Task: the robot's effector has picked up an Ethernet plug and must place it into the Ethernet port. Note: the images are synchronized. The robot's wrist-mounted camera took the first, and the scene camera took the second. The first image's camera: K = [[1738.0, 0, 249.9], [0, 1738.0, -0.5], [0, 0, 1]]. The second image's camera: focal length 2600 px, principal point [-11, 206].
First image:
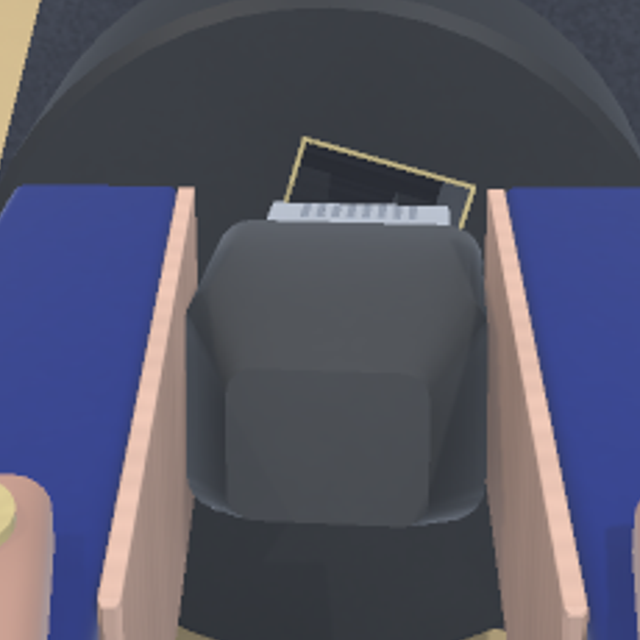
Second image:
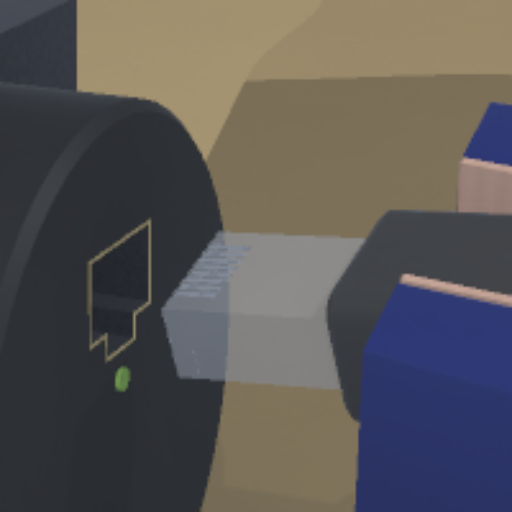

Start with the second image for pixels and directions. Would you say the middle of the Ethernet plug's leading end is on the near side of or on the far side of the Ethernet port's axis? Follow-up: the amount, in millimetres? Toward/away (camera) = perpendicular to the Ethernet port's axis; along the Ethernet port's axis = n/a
0.5 mm to the near side

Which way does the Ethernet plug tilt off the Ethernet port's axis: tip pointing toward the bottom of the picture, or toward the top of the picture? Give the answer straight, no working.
down

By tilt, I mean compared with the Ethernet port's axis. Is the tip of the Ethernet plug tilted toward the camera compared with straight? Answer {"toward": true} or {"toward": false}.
{"toward": false}

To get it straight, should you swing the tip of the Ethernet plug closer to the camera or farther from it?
closer

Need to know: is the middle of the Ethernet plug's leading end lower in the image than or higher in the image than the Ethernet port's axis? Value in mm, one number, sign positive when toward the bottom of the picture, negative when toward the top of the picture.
0.7

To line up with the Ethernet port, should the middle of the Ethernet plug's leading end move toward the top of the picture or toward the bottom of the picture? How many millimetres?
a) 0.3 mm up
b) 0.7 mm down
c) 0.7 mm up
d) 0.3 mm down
c

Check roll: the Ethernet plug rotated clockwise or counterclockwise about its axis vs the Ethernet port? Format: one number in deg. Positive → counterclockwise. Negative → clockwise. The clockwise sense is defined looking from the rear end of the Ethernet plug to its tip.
16
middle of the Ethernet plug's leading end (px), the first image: [360, 251]
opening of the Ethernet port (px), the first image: [374, 210]
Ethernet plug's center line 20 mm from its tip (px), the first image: [344, 347]
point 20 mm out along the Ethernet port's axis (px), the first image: [371, 329]
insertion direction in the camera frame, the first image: [0.08, -0.24, 0.97]
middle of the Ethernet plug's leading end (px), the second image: [196, 303]
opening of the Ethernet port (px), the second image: [120, 283]
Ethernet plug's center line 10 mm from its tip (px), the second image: [309, 310]
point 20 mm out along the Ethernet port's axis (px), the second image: [349, 316]
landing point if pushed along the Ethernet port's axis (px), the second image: [116, 291]
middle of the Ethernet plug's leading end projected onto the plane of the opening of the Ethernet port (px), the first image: [362, 213]

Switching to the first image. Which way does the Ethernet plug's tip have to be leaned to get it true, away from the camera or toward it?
Toward

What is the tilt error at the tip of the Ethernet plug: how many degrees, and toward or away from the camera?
7° away from the camera

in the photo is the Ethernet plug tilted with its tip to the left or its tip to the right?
right

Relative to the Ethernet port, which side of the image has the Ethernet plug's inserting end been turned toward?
Right
